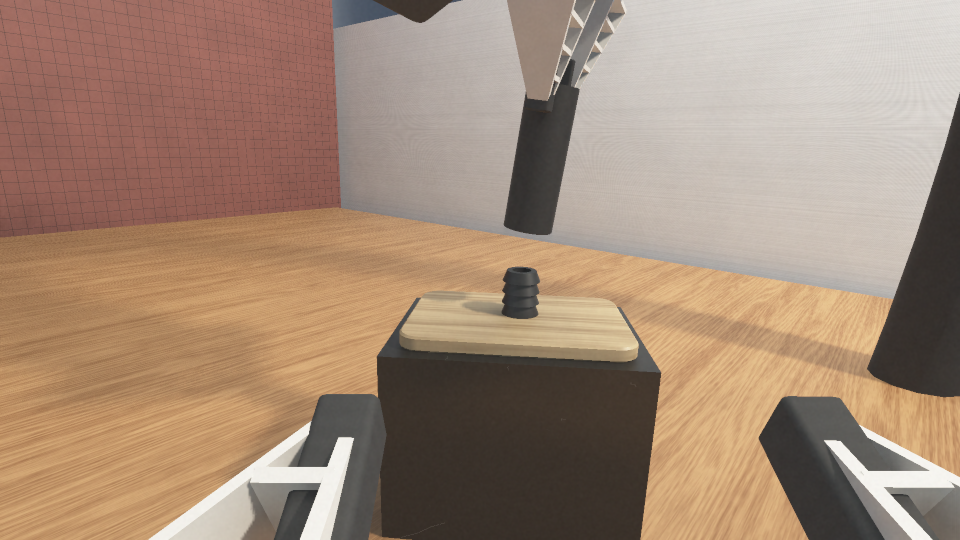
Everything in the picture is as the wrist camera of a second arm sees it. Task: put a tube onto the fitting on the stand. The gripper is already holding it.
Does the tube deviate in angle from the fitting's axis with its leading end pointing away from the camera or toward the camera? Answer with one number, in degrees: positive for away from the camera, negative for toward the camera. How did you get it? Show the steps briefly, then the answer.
If it were straight, the tube would be seen about 81° from end-on
It's seen about 80° from end-on
Its rear end leans 81 - 80 = 1° toward the camera, so its leading end points away from the camera
Final answer: 1
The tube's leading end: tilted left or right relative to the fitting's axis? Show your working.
Leading end at [527, 229]
30 mm back along its center line: [541, 150]
If it were straight, that would be at [531, 149]
The difference has a component of 10.5 px right
At about 2.72 px/mm, that's 10.5 / 2.72 = 3.9 mm
Its rear end leans asin(3.9 / 30) = 7° that way, so its leading end points left
Final answer: Left
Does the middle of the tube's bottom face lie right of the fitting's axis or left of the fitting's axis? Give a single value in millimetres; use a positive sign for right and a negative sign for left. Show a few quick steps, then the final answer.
Leading end at [527, 229], fitting at [521, 270]
Gap along the axis ≈ 15.0 mm
Pushed straight on, it lands at [525, 266]
Its miss has a component of 3.6 px right
Scale that way ≈ 2.59 px/mm
Offset = 3.6 / 2.59 = 1.4 mm
Final answer: 1.4
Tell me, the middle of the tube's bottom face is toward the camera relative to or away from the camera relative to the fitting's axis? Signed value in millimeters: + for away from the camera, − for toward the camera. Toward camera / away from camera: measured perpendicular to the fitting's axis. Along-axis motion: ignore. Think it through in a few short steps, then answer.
Leading end at [527, 229], fitting at [521, 270]
Gap along the axis ≈ 15.0 mm
Pushed straight on, it lands at [525, 266]
Its miss has a component of 3.6 px away from the camera
Scale that way ≈ 0.61 px/mm
Offset = 3.6 / 0.61 = 5.9 mm
Final answer: 5.9
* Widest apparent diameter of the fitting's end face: 29 px
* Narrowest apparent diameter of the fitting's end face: 7 px
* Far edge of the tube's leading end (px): [527, 224]
